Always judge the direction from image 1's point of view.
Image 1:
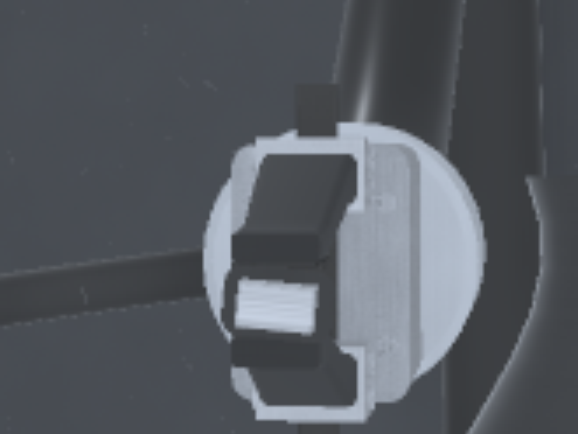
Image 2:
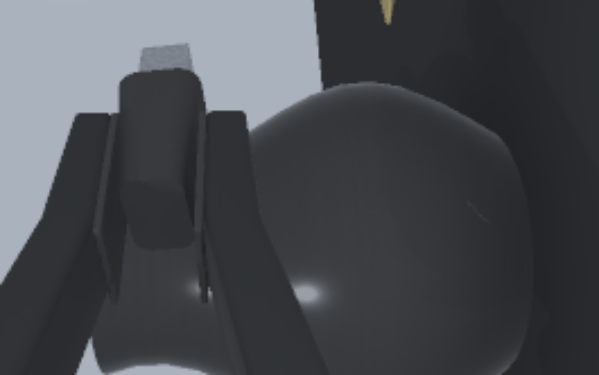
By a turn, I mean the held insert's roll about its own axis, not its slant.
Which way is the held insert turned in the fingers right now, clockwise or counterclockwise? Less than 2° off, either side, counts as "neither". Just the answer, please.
clockwise

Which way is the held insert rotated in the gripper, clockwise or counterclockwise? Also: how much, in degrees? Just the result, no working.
clockwise, 6°
